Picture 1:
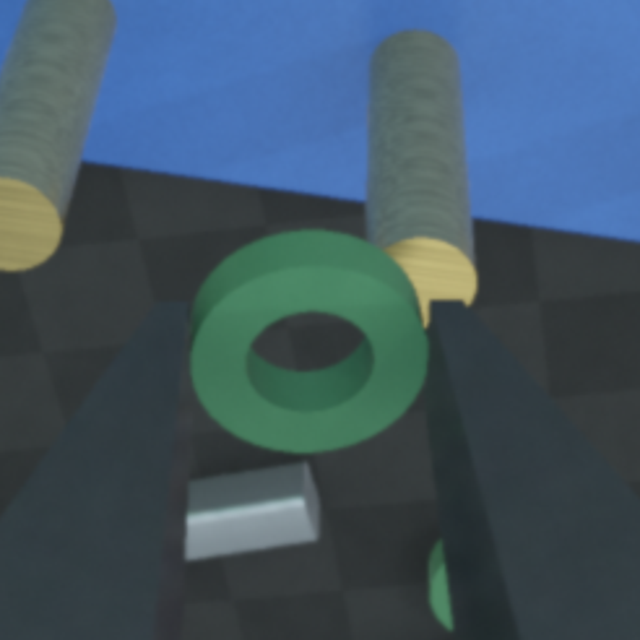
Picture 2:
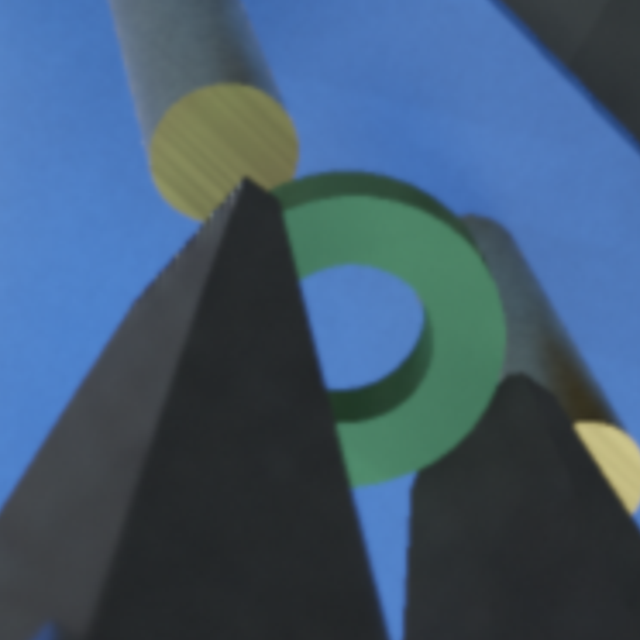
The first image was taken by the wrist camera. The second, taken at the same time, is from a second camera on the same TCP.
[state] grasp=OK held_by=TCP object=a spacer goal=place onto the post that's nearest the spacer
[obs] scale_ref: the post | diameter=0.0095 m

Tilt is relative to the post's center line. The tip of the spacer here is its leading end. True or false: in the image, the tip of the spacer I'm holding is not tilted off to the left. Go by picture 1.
False

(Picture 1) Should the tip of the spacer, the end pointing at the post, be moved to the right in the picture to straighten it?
Yes

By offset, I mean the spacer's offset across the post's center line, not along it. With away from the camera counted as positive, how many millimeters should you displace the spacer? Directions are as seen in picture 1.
2.1 mm

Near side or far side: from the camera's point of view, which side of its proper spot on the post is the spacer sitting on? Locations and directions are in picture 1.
Near side

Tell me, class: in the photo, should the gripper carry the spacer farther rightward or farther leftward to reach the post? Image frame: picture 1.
It should carry it farther rightward.
